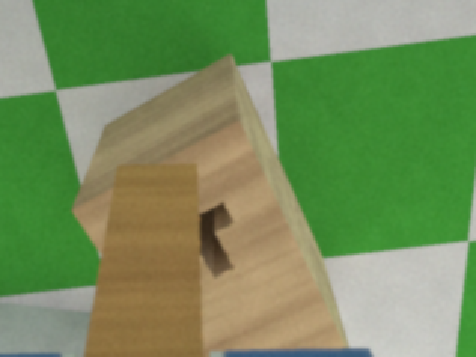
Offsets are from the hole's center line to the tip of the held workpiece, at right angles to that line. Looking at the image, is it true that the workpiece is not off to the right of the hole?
Yes
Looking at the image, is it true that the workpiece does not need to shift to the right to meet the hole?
No
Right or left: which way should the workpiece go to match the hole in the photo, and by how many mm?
Right, 5.8 mm
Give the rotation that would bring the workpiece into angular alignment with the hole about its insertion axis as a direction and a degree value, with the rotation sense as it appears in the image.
anticlockwise 27 deg
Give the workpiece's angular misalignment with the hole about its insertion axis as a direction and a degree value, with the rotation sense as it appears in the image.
clockwise 27 deg
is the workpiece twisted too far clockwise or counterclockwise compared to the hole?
clockwise
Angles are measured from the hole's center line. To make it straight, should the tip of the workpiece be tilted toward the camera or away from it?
The tip should be tilted 4° away from the camera.
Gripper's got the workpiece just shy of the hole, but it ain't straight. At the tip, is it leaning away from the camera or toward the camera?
Toward
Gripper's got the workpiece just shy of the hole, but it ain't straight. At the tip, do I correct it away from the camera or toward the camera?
Away
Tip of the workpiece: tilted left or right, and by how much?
Left by 2°
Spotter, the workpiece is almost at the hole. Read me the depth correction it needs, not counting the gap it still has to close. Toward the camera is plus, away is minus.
-9.0 mm
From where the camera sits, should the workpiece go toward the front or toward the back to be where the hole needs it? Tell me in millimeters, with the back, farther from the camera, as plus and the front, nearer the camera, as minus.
+9.0 mm
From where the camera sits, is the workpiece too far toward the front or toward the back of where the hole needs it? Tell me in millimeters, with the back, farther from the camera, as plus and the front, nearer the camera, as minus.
-9.0 mm
